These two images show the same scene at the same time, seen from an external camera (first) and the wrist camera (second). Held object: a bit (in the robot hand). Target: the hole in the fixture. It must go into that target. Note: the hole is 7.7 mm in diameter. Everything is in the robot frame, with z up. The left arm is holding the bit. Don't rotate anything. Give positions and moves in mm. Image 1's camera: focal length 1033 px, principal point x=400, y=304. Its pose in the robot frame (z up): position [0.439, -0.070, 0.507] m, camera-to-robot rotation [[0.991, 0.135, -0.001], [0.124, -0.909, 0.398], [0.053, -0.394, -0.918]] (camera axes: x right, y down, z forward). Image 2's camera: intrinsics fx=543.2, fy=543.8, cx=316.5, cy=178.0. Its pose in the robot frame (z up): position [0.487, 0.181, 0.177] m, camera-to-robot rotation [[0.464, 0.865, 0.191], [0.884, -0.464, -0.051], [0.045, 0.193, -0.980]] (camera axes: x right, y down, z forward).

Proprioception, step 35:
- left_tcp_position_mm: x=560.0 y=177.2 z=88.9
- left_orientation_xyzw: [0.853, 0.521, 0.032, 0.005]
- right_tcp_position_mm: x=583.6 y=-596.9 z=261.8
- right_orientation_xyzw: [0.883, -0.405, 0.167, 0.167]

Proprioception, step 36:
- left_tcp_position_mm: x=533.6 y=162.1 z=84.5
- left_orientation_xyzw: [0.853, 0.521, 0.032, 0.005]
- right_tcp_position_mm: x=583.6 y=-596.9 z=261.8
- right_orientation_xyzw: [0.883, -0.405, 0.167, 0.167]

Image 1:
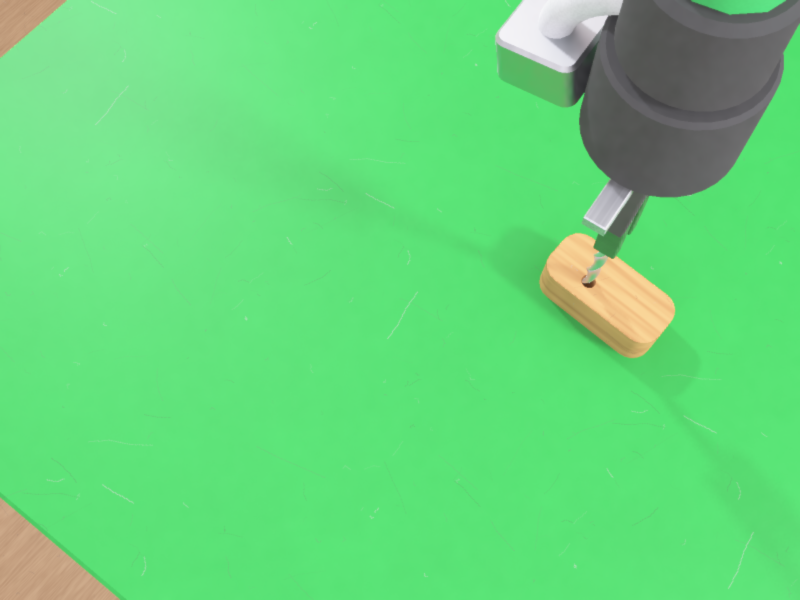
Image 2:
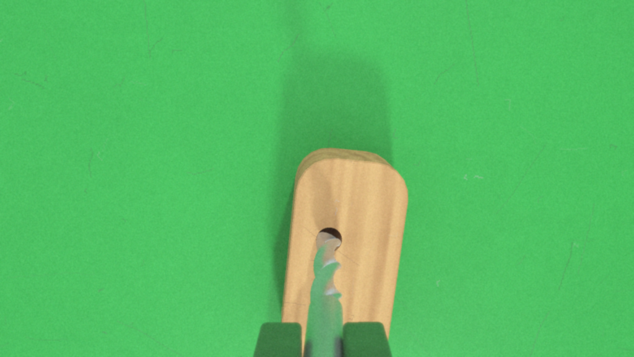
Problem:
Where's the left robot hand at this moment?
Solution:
x=533.6 y=162.1 z=84.5
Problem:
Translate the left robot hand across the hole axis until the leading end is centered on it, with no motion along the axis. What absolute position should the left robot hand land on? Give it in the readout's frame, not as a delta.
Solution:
x=534.4 y=162.0 z=84.5
